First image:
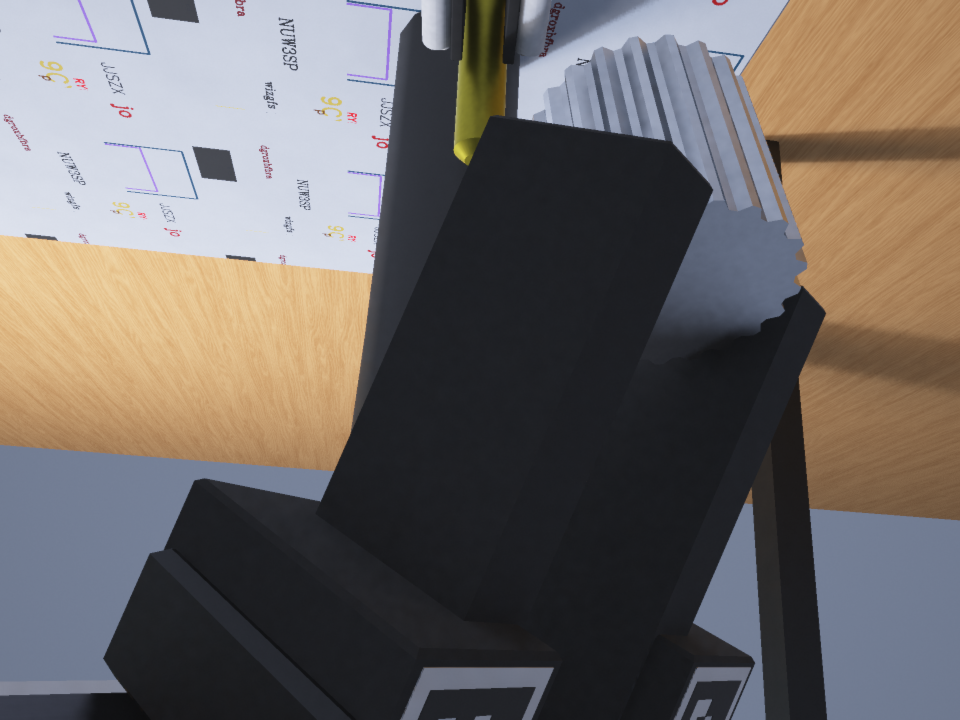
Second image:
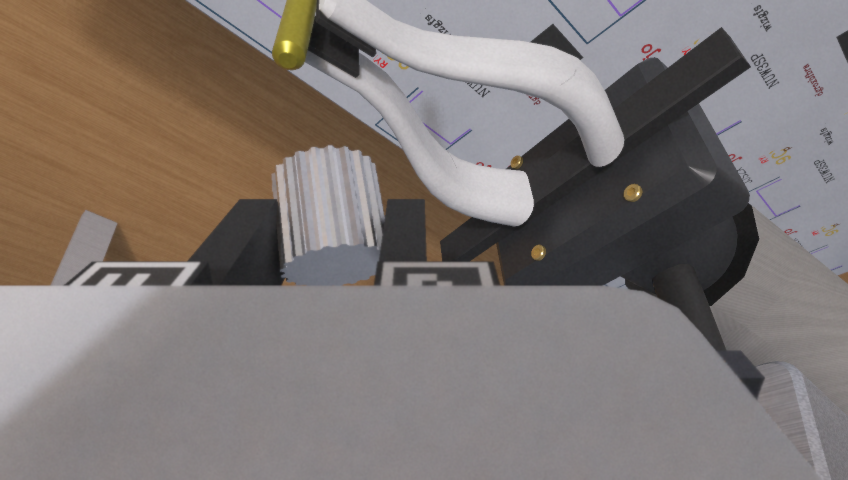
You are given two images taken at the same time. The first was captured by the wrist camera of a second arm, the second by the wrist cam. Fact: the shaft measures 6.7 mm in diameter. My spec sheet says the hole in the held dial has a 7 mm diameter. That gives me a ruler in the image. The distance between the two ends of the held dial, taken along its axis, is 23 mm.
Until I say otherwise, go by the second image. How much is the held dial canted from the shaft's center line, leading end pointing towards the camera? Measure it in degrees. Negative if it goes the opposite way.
11
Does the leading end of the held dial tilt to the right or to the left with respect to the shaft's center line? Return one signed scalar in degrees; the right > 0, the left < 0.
-14
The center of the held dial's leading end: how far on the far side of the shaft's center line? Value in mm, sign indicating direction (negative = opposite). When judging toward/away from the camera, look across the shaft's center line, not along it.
22.9
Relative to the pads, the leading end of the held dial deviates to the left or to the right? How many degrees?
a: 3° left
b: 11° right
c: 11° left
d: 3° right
c
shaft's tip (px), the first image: (478, 161)
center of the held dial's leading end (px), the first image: (637, 130)
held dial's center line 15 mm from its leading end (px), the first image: (661, 230)
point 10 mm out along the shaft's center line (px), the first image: (474, 229)
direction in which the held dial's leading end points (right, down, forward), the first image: [-0.05, -0.82, 0.58]
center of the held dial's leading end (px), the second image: (324, 175)
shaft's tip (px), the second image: (287, 60)
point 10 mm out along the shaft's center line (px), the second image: (279, 91)
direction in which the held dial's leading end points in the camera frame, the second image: [-0.18, -0.90, 0.39]
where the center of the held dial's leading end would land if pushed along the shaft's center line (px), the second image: (327, 155)
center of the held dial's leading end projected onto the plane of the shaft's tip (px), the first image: (636, 77)
